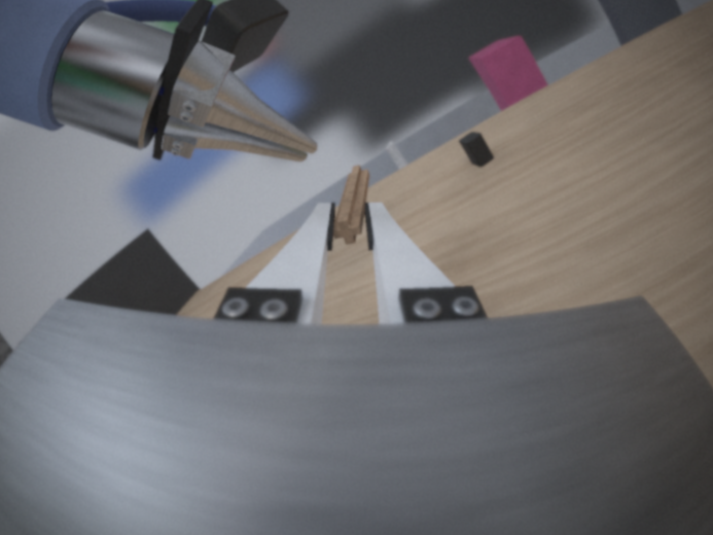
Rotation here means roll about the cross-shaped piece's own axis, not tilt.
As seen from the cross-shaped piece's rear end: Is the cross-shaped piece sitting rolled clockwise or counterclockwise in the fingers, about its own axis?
Counterclockwise
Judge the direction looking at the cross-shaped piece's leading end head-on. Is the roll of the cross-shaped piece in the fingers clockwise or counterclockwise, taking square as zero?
Clockwise
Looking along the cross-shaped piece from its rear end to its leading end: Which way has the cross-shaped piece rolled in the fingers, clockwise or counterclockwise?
Counterclockwise
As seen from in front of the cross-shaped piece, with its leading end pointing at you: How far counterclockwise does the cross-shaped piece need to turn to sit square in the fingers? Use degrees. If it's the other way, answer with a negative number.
16
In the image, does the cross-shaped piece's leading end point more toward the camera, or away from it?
Away
